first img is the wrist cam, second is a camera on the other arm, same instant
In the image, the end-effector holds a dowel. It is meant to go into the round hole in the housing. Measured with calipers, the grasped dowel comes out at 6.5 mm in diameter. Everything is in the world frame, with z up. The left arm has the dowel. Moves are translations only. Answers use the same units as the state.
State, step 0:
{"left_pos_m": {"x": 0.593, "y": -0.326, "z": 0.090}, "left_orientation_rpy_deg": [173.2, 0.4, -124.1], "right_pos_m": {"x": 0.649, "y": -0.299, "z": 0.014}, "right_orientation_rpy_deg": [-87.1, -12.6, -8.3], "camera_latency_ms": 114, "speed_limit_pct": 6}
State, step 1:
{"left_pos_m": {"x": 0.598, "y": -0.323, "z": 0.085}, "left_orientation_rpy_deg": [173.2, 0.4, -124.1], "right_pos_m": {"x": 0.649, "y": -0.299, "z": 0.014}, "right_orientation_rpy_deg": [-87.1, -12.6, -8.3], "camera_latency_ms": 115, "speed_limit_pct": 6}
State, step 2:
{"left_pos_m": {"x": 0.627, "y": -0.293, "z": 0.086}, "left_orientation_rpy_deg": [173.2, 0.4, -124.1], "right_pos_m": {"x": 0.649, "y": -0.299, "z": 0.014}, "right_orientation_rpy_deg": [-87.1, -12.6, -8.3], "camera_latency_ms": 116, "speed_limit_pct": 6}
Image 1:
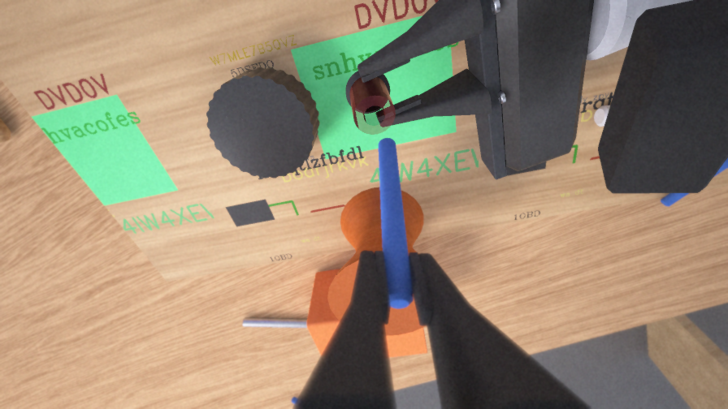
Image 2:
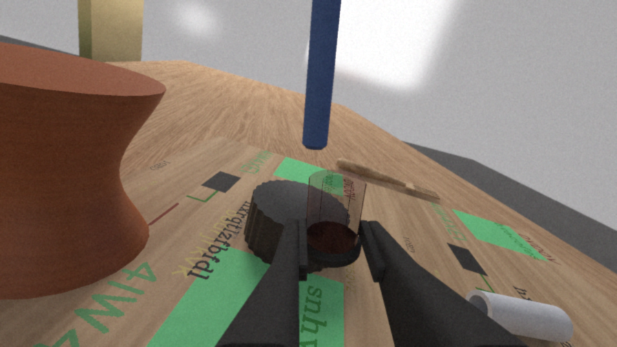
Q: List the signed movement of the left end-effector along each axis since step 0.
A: {"x": 0.034, "y": 0.033, "z": -0.004}
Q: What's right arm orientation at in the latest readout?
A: [-87.1, -12.6, -8.3]
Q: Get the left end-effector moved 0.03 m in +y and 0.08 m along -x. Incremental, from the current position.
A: {"x": -0.080, "y": 0.030, "z": 0.000}
